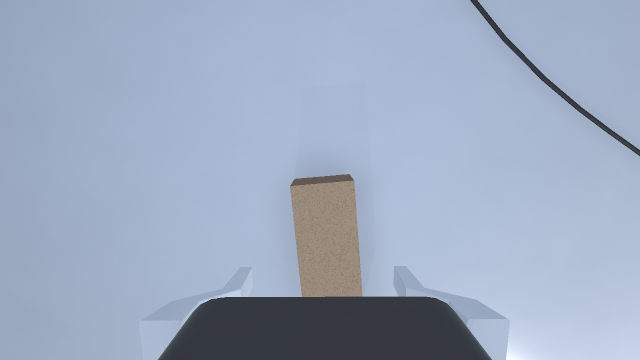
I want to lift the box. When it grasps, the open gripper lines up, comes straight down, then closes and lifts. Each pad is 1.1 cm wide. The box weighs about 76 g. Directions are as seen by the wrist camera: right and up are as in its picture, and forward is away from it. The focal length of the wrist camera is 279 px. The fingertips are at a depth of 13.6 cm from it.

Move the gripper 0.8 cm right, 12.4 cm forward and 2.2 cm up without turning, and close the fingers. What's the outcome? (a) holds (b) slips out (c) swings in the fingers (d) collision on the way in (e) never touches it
a

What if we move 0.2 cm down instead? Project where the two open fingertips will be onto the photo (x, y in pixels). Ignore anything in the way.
(252, 280) and (393, 280)

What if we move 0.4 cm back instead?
(250, 279) and (395, 279)

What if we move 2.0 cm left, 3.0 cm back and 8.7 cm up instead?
(180, 78) and (361, 76)

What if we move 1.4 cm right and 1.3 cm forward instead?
(283, 268) and (413, 268)
